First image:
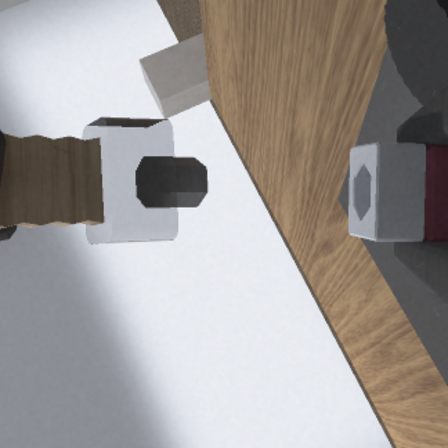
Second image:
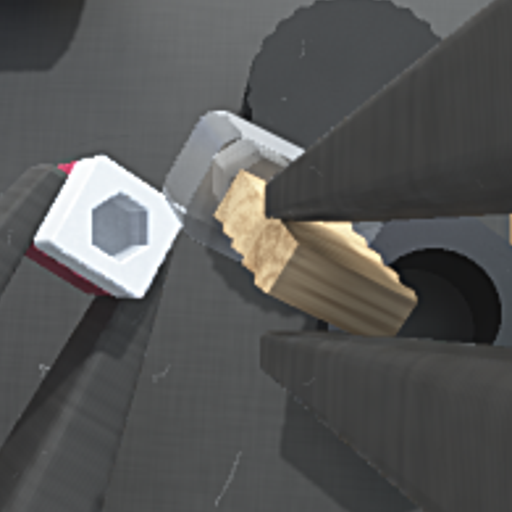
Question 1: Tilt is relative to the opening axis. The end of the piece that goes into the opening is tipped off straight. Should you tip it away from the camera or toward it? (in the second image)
toward
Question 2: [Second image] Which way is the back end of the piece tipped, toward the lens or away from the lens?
Toward the lens
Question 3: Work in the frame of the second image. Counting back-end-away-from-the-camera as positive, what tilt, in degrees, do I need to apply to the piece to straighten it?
17 degrees
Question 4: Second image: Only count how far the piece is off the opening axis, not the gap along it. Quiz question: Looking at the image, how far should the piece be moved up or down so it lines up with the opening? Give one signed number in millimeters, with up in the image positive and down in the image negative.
-6.1 mm
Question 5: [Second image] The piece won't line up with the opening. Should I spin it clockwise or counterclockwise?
Spin it 7° clockwise.
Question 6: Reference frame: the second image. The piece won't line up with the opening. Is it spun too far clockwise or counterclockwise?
It's spun 7° too far counterclockwise.
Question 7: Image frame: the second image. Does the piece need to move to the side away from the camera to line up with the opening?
No
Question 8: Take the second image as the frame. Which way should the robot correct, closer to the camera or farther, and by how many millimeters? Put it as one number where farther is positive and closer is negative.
-5.8 mm
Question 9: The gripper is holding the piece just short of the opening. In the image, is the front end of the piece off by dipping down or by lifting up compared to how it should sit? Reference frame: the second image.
up
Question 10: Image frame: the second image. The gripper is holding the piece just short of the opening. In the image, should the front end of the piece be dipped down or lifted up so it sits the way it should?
down
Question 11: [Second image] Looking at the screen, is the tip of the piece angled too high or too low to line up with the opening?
Too high
